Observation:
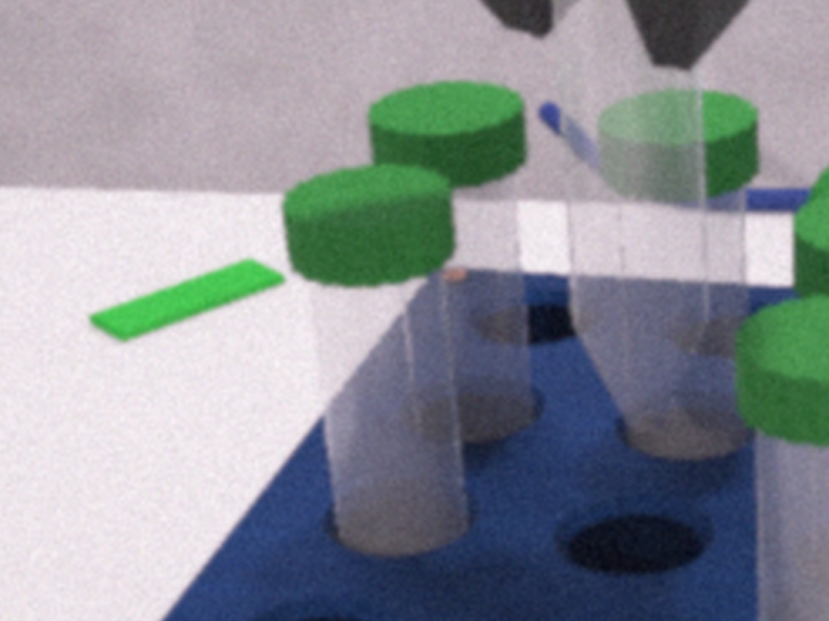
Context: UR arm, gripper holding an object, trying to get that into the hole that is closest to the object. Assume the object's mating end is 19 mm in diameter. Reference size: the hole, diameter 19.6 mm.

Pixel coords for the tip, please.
(646, 425)

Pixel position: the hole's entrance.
(634, 534)

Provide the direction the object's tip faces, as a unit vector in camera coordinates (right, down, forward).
[0.05, 0.85, 0.52]

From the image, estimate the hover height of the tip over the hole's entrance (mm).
14

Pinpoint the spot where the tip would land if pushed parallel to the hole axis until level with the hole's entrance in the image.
(650, 510)

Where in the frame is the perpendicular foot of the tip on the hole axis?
(629, 448)

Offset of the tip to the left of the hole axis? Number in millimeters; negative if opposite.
-2

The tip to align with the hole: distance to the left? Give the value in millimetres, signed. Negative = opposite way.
2

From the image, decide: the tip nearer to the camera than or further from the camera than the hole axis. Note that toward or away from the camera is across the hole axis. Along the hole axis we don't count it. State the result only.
further

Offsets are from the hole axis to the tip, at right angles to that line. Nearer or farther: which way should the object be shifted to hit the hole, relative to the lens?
Nearer
